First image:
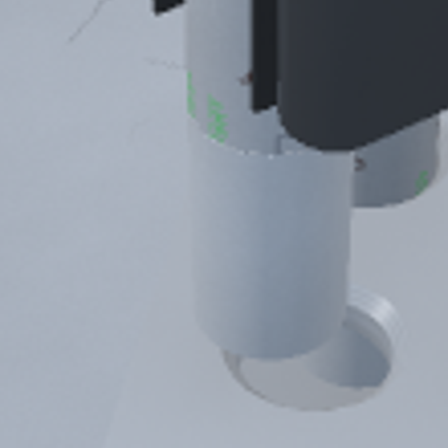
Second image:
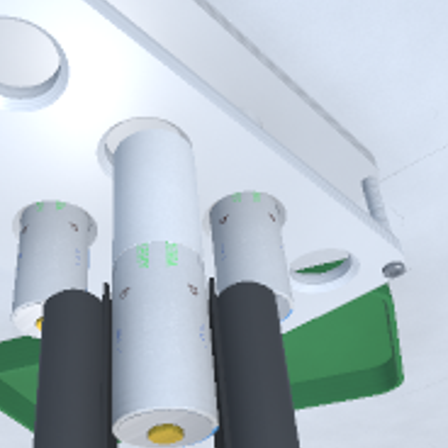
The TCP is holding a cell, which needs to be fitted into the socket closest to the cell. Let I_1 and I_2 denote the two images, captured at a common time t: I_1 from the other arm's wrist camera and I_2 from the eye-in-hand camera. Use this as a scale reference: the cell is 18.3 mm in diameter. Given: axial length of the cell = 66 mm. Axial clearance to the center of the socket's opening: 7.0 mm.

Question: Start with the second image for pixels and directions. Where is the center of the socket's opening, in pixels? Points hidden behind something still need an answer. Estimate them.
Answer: (144, 155)
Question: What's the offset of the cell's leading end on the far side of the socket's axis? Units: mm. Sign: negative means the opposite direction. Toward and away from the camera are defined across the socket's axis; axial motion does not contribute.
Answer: -5.3
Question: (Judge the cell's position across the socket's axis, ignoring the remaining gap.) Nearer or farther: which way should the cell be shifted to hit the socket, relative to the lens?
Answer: Farther
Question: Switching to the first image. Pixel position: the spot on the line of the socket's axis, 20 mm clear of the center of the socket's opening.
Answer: (319, 217)
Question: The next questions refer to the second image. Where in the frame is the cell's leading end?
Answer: (153, 159)
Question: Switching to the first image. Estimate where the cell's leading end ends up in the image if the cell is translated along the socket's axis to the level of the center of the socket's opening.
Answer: (269, 349)
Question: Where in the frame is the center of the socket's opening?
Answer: (315, 342)
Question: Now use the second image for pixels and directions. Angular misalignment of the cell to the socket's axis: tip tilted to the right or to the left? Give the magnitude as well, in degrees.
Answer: 0 degrees
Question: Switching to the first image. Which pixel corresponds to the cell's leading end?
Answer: (269, 307)
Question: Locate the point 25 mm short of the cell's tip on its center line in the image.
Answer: (271, 141)
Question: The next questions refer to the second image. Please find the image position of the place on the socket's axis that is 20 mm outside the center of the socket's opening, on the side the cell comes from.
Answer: (147, 219)
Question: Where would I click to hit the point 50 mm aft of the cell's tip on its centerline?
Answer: (162, 353)
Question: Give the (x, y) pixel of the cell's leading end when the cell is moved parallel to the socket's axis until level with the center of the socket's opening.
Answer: (152, 137)
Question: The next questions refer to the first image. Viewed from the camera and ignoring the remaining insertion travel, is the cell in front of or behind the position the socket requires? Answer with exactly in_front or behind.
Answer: in_front
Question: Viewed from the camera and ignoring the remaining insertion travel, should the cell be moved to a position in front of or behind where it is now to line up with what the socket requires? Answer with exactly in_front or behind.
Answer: behind
